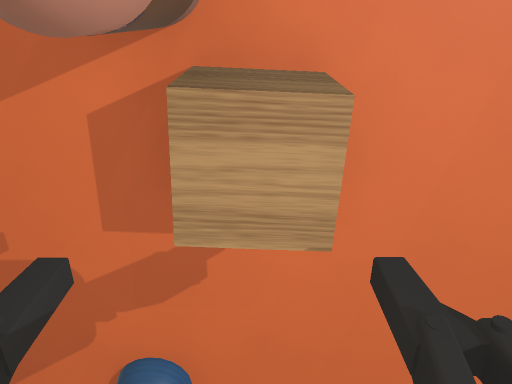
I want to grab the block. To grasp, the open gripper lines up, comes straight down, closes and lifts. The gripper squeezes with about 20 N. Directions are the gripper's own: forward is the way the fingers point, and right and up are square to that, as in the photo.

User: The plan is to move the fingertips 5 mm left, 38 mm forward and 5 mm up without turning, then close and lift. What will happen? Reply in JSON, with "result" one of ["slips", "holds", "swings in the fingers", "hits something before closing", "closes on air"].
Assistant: {"result": "holds"}

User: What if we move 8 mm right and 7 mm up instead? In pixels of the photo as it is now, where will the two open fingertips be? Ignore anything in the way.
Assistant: (94, 251) and (402, 250)

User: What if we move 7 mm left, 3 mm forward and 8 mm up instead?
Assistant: (46, 242) and (348, 242)

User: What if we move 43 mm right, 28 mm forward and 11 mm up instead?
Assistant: (217, 198) and (472, 198)

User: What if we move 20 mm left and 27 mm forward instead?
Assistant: (48, 227) and (297, 227)

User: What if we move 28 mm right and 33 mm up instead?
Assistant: (152, 169) and (491, 169)

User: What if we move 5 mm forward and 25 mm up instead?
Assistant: (61, 189) and (377, 189)

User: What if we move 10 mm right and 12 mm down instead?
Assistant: (108, 301) and (396, 301)
